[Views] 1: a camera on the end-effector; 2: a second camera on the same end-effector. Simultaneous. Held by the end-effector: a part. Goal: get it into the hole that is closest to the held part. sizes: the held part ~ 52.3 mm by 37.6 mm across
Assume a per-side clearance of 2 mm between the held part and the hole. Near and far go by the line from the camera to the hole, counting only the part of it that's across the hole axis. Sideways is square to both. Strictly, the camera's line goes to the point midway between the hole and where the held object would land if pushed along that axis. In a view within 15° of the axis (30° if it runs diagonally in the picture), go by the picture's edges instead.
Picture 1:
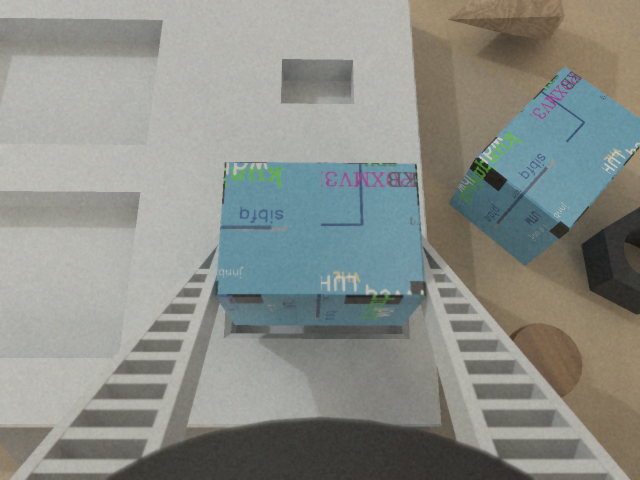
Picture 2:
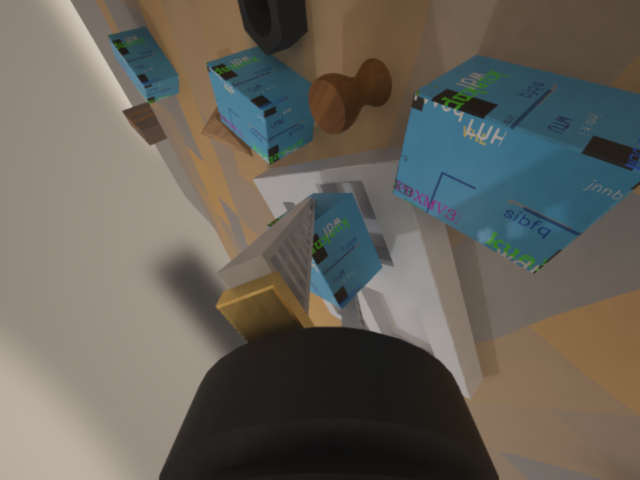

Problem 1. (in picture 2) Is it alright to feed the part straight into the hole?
Yes. It's lined up and straight, so push it straight in.

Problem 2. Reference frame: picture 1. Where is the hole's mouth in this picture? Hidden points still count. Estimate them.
(317, 271)

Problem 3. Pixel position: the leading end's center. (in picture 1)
(318, 268)

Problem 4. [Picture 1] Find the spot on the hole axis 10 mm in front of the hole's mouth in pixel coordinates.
(317, 262)

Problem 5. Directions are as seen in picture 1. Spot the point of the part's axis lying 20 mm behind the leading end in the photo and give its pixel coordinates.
(319, 248)

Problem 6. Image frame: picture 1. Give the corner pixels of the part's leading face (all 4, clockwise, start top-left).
(243, 216), (394, 217), (399, 324), (237, 323)

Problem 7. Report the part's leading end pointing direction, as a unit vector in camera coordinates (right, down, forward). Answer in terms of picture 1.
[-0.02, 0.34, 0.94]

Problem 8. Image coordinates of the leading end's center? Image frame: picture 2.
(347, 229)

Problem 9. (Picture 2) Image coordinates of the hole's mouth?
(353, 224)

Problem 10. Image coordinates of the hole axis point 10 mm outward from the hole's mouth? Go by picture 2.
(342, 232)

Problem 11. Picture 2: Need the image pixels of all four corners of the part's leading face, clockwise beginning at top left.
(314, 193), (352, 193), (382, 265), (344, 255)

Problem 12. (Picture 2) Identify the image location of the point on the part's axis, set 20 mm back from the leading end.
(325, 247)

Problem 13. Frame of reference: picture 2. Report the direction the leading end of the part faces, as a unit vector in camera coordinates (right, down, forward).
[0.70, -0.58, 0.42]

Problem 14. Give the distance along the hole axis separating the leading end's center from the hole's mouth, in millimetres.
6

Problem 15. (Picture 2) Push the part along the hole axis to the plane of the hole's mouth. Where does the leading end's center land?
(354, 223)

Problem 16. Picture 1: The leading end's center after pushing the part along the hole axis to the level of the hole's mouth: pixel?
(318, 274)
